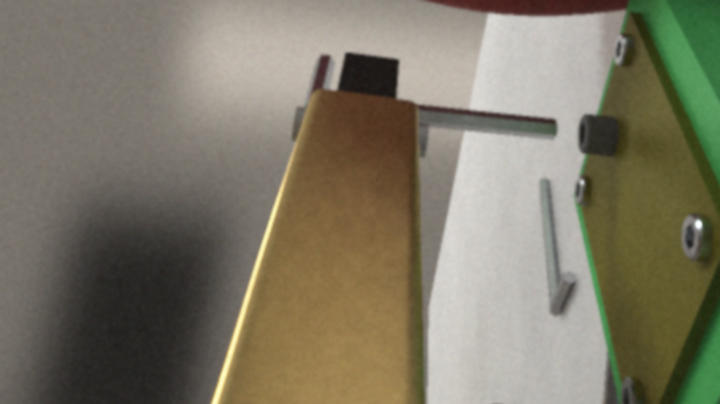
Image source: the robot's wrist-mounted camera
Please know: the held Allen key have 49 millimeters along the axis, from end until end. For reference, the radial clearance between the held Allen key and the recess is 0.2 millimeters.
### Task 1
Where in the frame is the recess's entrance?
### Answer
(582, 133)
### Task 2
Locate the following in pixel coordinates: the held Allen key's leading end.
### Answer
(555, 129)
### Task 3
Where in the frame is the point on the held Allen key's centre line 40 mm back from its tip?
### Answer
(350, 107)
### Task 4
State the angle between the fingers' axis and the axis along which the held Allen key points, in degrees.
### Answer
90°
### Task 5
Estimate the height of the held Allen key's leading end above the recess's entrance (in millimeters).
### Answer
5.6 mm
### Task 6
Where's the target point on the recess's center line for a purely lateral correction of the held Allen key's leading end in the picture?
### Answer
(554, 130)
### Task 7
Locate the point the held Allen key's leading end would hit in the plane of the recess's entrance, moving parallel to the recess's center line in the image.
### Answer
(583, 132)
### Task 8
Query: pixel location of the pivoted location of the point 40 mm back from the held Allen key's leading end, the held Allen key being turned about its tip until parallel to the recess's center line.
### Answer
(350, 107)
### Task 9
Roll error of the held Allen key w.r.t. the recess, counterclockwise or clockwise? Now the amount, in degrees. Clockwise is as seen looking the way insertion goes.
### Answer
Unclear from this view: somewhere between 5° clockwise and 30° counterclockwise. A closer look or another angle would help.
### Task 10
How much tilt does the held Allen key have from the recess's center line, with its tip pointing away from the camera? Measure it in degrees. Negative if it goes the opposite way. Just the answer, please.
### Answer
-1
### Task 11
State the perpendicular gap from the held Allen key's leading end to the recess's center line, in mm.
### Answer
0.9 mm
